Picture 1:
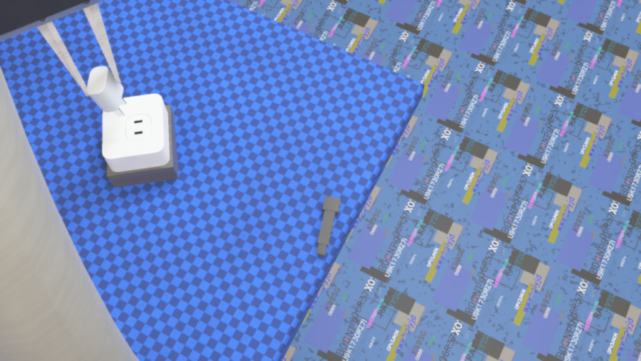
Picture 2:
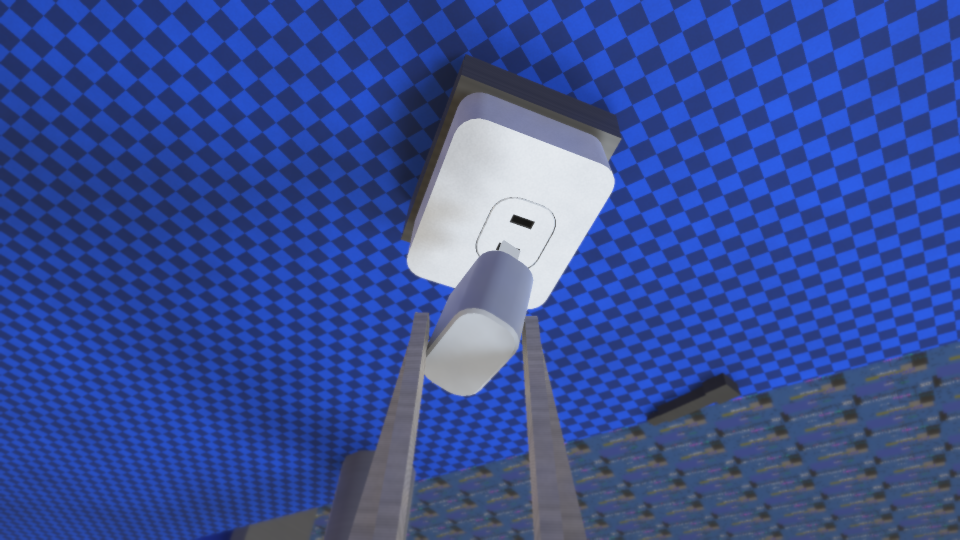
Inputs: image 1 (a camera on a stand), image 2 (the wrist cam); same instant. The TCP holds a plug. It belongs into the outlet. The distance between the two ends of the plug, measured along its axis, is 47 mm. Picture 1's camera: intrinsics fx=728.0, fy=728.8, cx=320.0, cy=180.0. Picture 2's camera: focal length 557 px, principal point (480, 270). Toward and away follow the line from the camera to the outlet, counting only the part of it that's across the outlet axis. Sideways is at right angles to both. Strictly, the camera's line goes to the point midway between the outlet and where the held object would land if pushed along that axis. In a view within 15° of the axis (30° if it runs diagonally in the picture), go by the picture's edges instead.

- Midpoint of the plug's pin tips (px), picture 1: (122, 110)
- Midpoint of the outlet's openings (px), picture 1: (138, 127)
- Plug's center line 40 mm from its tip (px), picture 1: (100, 84)
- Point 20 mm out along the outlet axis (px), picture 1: (132, 114)
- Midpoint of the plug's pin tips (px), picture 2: (500, 260)
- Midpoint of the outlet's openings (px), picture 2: (515, 235)
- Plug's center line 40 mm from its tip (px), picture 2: (473, 338)
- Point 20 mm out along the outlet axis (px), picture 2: (517, 269)
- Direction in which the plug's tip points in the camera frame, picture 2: [0.20, -0.52, 0.83]
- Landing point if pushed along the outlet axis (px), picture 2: (499, 220)
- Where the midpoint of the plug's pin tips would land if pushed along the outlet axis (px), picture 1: (130, 124)
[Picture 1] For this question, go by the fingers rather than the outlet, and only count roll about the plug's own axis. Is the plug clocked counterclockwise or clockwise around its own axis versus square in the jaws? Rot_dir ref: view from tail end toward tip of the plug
Clockwise
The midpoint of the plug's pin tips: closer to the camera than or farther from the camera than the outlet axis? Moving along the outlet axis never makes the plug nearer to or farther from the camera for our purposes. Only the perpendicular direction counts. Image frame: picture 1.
Farther
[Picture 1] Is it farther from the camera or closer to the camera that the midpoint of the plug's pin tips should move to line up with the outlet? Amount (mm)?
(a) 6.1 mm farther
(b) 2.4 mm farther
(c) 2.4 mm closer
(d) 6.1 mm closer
d
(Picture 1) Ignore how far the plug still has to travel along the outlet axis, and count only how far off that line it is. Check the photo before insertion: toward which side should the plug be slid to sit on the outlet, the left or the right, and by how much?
The right, 6.0 mm
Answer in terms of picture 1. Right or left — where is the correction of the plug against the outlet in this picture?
Right
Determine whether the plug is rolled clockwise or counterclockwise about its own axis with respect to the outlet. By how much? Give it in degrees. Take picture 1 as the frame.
Clockwise, 9.9°
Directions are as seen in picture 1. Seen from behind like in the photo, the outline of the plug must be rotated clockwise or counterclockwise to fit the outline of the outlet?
counterclockwise
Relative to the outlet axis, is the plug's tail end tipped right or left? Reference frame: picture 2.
Left
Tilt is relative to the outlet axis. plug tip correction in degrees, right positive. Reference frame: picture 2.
-10.4
